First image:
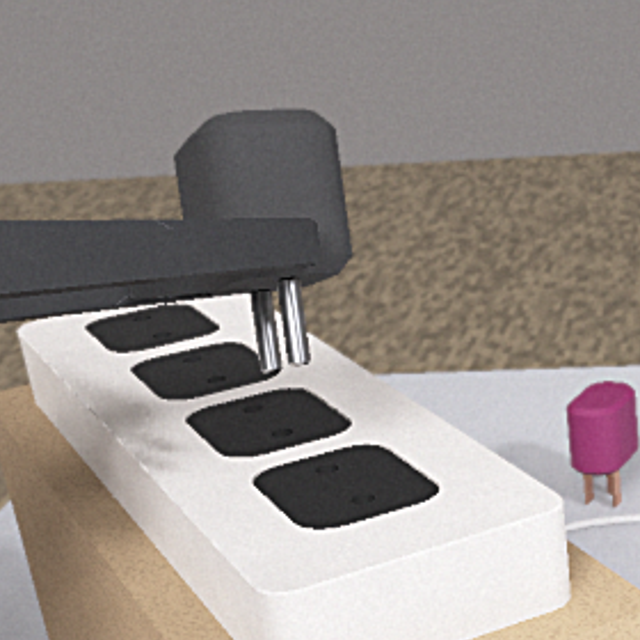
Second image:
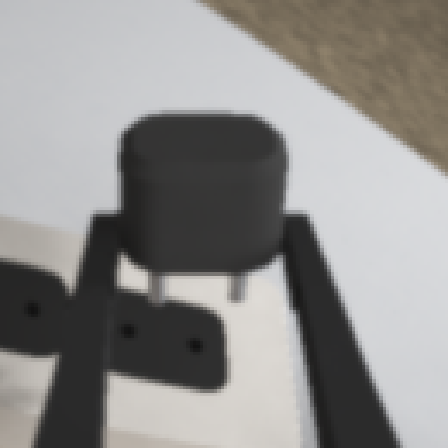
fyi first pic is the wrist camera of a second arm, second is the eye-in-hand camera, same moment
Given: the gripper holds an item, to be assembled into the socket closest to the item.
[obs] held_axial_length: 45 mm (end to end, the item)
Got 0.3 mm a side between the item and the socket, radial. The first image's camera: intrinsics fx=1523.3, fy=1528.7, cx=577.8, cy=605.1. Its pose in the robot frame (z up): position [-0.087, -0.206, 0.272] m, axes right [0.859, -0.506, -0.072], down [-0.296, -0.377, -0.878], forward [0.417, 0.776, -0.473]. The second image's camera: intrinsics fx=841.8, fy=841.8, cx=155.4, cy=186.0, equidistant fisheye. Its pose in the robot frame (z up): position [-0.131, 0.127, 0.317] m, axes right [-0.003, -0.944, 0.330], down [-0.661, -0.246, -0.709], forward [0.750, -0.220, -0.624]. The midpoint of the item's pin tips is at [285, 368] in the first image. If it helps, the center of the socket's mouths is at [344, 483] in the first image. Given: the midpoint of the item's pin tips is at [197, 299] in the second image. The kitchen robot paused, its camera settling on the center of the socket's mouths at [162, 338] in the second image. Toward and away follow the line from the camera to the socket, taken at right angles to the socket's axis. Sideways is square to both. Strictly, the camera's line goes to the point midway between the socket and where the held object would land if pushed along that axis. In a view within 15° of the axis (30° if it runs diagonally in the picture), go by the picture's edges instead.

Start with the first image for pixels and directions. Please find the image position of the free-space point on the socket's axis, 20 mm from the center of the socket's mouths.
[329, 390]

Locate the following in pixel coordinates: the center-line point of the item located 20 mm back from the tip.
[270, 262]

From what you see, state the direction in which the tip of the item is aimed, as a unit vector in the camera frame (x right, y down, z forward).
[0.12, 0.98, 0.13]

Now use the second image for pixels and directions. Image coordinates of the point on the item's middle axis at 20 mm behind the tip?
[200, 232]

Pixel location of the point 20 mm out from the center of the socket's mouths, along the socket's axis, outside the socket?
[188, 291]

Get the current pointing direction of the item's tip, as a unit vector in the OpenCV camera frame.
[0.00, 0.83, 0.56]

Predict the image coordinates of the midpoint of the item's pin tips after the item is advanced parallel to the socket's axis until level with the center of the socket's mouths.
[160, 361]

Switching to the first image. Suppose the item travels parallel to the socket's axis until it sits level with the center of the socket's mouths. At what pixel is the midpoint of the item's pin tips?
[307, 493]

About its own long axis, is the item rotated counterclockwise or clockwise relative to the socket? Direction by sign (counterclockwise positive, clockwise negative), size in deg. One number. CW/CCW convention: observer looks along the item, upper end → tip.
-1

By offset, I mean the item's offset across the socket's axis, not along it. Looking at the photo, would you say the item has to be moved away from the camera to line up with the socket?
Yes

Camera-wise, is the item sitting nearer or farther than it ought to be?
nearer

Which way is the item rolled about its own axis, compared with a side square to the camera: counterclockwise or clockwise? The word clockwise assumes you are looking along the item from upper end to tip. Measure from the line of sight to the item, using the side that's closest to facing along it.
Counterclockwise

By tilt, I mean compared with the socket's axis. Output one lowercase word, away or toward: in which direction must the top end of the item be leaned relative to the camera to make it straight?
toward

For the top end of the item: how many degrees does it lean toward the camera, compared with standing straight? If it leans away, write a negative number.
-21°

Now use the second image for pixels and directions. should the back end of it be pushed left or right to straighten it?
right
